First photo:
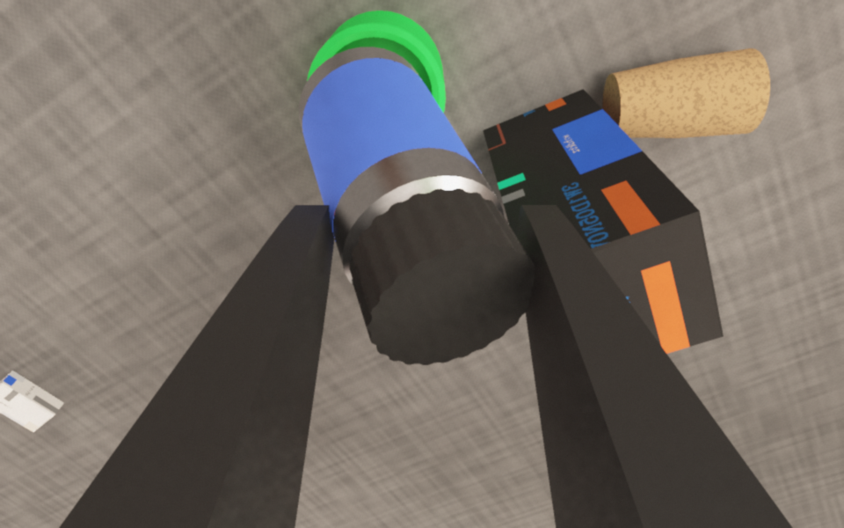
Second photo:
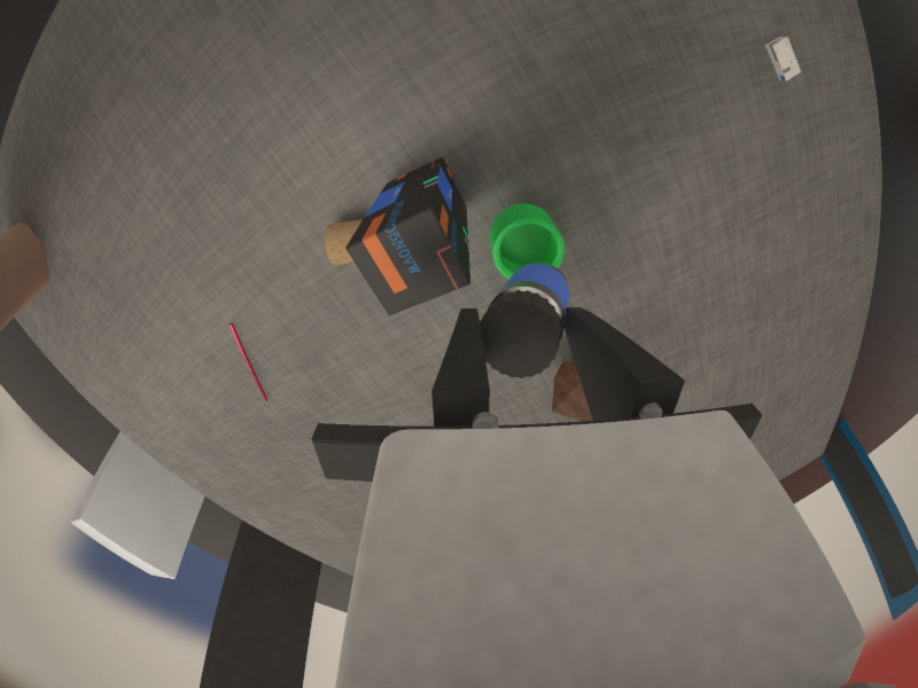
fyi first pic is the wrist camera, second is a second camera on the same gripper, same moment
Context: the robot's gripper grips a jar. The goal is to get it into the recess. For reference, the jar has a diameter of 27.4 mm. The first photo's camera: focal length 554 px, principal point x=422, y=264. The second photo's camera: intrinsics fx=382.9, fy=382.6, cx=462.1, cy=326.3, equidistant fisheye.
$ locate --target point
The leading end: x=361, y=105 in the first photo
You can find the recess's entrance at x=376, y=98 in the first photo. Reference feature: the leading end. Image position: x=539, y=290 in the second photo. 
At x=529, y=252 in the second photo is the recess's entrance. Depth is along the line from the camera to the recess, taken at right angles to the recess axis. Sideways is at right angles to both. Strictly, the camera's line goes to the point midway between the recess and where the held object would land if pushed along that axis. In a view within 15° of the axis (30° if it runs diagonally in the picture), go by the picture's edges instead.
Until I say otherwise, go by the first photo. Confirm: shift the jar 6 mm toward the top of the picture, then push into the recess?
Not yet. That move goes the wrong way. Tilt the jar's rear end 18° left and 14° toward the top of the picture, pivoting on its leading end. Shift the jar 6 mm toward the bottom of the picture. Then guide it straight in.
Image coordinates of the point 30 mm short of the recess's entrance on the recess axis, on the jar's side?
x=365, y=135
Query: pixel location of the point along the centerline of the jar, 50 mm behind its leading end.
x=435, y=265
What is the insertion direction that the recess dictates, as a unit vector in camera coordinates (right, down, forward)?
[0.01, -0.52, 0.85]
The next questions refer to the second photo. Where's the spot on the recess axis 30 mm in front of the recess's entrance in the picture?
x=540, y=281
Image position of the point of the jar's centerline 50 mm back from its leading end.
x=521, y=330
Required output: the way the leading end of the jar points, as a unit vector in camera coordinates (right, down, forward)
[0.30, -0.35, 0.89]
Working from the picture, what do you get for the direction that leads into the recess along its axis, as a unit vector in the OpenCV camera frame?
[-0.01, -0.59, 0.81]
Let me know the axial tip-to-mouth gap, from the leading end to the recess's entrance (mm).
27 mm
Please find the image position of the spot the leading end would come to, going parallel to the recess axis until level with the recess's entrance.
x=529, y=263
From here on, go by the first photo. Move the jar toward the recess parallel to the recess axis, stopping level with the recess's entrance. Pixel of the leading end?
x=371, y=75
